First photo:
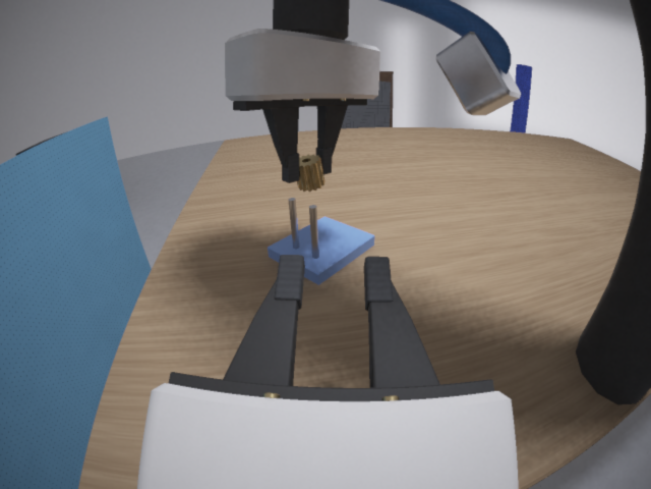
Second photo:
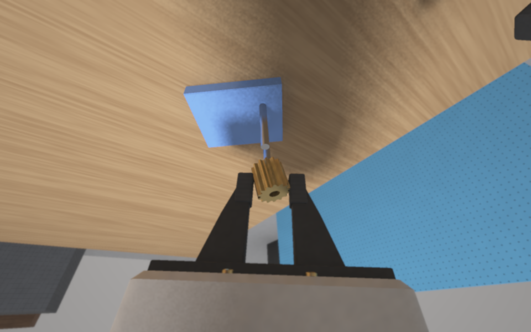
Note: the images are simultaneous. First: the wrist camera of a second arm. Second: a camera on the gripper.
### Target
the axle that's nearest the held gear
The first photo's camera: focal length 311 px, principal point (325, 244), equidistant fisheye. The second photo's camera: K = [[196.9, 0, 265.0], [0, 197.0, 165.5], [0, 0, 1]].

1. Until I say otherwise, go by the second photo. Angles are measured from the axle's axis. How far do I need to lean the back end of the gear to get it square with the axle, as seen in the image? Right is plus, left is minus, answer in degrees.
-11.1°
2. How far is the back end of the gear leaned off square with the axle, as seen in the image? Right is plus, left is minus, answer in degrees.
11.1°
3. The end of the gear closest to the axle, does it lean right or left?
It leans left.
